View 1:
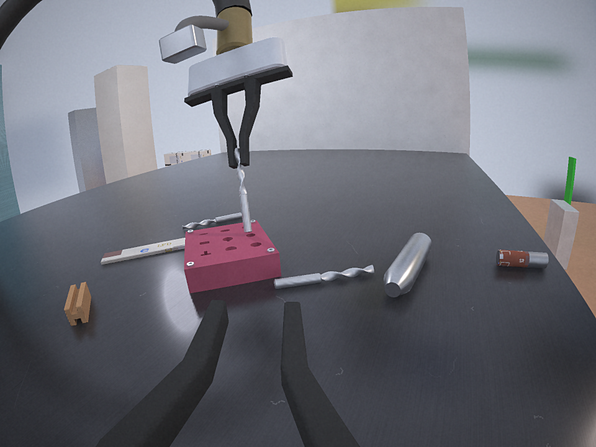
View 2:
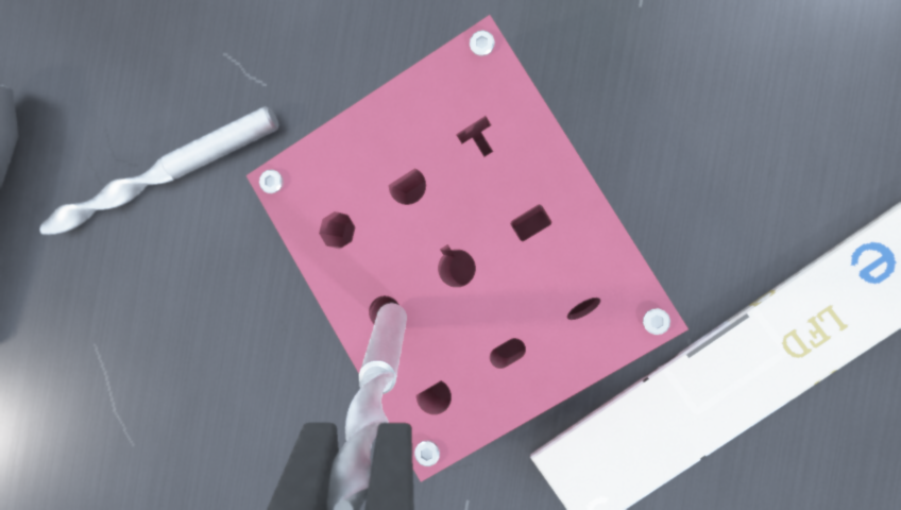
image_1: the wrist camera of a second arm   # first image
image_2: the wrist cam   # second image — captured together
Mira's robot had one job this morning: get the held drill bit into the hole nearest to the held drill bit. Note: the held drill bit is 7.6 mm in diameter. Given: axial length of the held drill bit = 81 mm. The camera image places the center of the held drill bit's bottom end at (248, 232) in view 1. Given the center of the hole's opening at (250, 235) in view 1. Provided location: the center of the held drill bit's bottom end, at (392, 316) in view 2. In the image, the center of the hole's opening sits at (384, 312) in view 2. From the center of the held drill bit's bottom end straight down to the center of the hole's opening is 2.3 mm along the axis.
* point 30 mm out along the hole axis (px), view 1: (247, 204)
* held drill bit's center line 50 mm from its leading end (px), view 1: (241, 180)
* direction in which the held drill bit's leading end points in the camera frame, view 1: [0.14, 0.99, 0.01]
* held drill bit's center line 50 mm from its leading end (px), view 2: (369, 412)
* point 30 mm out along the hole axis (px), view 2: (349, 320)
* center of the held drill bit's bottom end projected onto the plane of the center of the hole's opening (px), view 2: (394, 315)
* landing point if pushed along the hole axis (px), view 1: (248, 234)

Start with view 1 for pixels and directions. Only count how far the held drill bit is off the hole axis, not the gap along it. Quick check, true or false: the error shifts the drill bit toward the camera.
False

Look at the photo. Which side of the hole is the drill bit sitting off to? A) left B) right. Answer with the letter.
A

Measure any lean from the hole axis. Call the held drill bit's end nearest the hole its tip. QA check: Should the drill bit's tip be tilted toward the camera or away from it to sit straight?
The tip should be tilted 18.7° away from the camera.

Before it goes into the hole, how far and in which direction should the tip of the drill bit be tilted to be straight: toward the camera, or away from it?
18.7° away from the camera

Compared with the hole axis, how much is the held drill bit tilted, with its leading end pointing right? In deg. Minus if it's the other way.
1.3
